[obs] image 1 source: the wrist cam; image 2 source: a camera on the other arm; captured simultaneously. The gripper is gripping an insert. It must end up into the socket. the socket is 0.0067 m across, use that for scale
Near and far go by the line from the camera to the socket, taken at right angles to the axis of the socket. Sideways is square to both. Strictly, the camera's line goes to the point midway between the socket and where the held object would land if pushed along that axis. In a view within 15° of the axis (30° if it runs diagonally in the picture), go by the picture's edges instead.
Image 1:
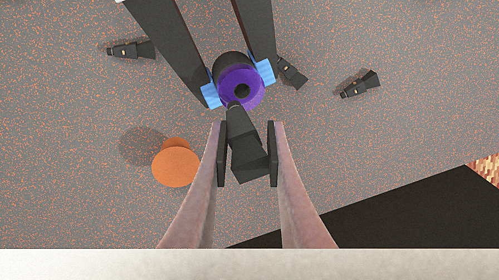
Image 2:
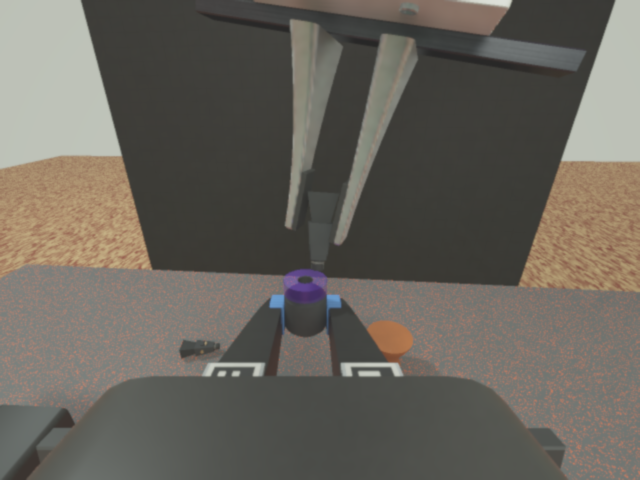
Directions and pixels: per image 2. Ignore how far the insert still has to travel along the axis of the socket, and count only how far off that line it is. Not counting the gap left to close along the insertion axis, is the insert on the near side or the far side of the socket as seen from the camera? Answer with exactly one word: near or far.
far
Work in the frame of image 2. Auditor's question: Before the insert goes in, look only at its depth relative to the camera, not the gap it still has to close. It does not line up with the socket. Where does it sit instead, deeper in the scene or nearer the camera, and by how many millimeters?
Deeper in the scene, 2.5 mm
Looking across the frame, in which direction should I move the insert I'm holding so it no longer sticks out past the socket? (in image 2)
To the left.
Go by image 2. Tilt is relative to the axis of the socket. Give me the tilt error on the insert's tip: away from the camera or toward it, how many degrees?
Toward the camera, 15°
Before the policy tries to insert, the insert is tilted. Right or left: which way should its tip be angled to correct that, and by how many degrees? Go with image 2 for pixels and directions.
Right, 4 degrees
